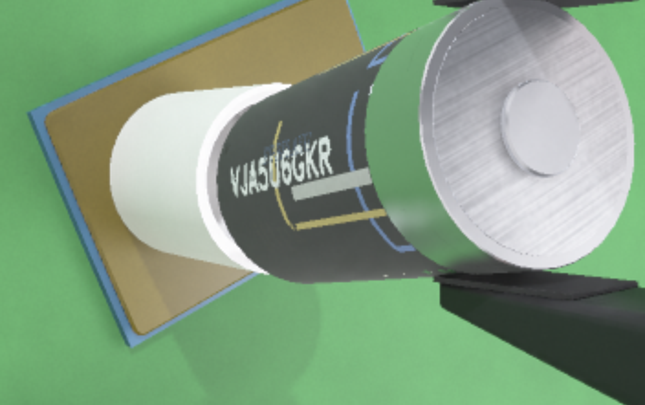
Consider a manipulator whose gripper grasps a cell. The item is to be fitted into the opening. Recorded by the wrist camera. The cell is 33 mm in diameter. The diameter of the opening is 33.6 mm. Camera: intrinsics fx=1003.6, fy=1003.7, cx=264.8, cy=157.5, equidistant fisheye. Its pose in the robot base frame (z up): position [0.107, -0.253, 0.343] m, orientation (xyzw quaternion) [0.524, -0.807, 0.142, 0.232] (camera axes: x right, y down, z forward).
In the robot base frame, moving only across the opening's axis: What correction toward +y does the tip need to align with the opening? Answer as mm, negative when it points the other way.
-16.3
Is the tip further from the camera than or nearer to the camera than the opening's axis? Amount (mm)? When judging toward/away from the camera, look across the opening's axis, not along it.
17.9 mm nearer
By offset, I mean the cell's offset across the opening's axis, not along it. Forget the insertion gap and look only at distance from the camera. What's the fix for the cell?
Move it away from the camera.
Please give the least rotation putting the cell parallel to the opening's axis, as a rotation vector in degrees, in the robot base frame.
[3, -11, 0]
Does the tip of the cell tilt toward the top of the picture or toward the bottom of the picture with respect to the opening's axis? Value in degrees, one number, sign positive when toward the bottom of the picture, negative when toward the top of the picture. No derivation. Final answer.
+8.0
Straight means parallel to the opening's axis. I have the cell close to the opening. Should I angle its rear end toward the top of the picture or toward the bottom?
Bottom
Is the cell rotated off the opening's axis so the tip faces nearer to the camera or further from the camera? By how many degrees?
7.9° further
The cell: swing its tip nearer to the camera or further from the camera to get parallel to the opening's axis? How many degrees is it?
7.9° nearer
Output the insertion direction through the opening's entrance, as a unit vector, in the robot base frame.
[0.00, 0.00, -1.00]
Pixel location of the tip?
(306, 186)
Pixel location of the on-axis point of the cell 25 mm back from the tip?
(382, 167)
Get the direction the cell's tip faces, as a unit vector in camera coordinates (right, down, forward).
[-0.41, 0.13, 0.90]
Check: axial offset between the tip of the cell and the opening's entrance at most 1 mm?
No
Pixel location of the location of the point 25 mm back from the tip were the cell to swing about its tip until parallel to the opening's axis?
(400, 192)
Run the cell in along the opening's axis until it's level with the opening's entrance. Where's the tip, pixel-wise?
(205, 179)
